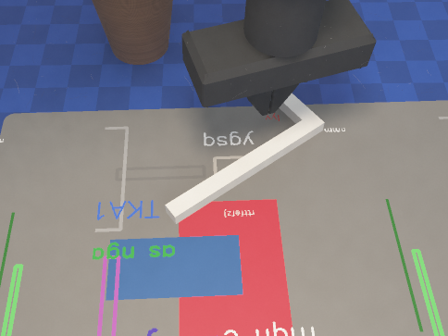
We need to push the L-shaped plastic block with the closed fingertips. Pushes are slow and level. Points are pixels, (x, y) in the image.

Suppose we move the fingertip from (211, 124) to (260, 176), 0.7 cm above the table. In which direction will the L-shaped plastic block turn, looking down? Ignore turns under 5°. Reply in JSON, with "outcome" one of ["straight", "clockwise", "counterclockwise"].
{"outcome": "counterclockwise"}
